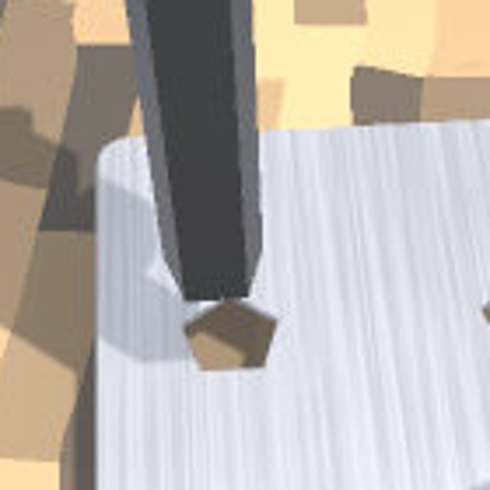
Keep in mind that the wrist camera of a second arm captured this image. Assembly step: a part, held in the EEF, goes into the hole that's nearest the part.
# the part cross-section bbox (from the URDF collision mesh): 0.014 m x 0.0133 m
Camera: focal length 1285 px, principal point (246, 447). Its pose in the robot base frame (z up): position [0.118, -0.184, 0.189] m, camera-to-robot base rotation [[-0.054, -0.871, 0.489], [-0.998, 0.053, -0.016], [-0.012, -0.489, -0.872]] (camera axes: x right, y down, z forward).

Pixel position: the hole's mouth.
(230, 332)

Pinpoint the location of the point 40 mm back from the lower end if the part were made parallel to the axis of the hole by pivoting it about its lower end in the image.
(201, 45)

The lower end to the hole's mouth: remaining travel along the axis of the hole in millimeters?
24.9 mm

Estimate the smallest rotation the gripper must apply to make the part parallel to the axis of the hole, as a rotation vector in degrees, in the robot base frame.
[1, 0, 0]

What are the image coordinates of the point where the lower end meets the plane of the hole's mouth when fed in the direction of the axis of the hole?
(219, 363)

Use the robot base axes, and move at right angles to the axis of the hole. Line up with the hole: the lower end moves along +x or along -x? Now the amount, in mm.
+x, 5.7 mm

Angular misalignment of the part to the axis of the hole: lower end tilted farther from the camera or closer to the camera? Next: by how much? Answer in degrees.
closer, 0.3°

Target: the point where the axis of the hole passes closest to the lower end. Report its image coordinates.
(226, 232)

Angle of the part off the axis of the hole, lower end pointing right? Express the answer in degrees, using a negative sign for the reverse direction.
1.4

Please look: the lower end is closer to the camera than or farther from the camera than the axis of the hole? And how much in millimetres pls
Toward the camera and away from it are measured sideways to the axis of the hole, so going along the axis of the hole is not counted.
closer, 5.7 mm

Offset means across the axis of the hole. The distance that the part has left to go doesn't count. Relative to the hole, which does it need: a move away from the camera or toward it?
away

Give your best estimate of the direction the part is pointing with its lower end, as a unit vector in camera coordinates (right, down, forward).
[0.04, 0.49, 0.87]

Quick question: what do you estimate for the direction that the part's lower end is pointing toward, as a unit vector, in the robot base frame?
[-0.01, -0.02, -1.00]

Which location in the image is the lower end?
(214, 265)

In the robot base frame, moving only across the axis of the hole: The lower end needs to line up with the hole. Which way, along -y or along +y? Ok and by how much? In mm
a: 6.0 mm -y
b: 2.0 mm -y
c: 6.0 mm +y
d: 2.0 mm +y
b

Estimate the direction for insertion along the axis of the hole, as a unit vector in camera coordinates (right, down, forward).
[0.01, 0.49, 0.87]

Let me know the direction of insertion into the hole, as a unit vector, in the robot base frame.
[0.00, 0.00, -1.00]
